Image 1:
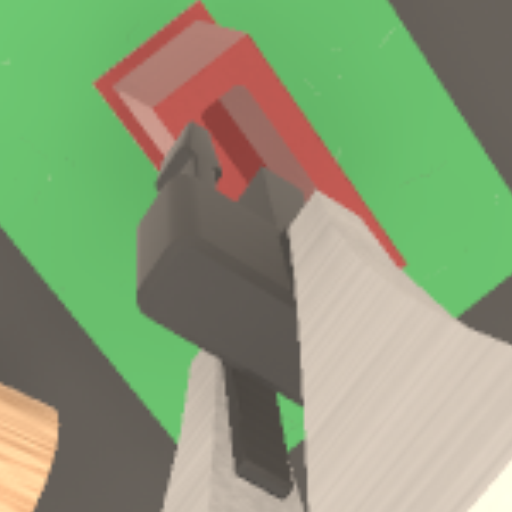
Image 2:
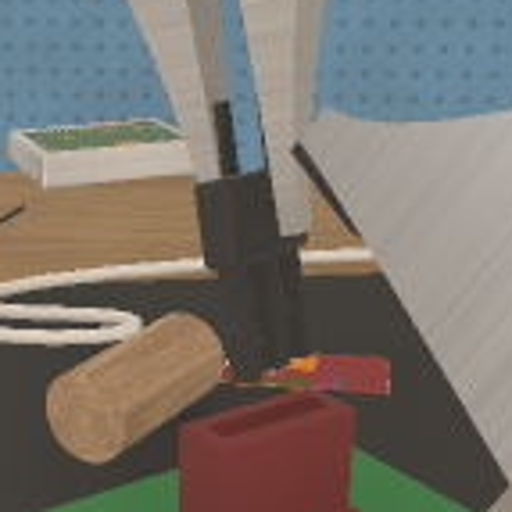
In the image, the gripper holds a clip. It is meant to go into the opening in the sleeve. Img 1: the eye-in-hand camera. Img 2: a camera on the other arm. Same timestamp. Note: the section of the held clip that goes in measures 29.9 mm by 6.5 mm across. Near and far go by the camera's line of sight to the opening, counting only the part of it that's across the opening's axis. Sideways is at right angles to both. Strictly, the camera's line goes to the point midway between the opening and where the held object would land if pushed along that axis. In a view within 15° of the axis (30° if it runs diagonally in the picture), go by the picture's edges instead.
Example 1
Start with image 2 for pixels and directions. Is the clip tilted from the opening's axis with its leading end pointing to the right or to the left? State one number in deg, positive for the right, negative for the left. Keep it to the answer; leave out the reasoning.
10
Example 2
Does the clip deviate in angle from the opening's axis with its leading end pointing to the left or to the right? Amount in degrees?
right, 10°
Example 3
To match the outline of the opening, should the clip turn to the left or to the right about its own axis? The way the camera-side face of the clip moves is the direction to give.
left
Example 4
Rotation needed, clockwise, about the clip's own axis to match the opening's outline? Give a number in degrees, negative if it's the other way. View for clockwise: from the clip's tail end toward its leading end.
22
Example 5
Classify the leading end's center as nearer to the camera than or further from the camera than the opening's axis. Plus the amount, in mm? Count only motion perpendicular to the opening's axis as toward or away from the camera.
further, 5.5 mm
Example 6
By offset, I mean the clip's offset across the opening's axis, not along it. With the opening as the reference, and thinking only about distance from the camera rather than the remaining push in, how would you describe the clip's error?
Further from the camera than the target
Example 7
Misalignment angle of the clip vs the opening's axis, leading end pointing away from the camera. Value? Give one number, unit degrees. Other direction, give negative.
-11
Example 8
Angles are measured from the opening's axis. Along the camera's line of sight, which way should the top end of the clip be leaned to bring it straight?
Toward the camera
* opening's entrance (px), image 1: [285, 189]
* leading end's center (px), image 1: [266, 197]
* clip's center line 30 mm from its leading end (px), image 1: [289, 295]
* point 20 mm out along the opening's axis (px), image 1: [336, 219]
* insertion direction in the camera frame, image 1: [-0.23, -0.25, 0.94]
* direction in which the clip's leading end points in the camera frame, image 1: [-0.02, -0.41, 0.91]
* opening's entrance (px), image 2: [268, 416]
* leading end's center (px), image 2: [273, 368]
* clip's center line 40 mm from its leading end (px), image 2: [250, 194]
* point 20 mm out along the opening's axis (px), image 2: [272, 334]
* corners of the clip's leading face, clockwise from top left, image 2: [231, 382], [289, 354], [313, 354], [256, 382]
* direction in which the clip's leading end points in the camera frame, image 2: [0.16, 0.97, 0.18]
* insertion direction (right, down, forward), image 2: [0.02, 0.92, 0.40]
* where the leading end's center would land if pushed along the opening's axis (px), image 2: [271, 405]
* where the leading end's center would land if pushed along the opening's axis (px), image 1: [245, 184]
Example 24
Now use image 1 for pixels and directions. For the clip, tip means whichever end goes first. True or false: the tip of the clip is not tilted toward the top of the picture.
False
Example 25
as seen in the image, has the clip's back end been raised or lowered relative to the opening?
it's been lowered.
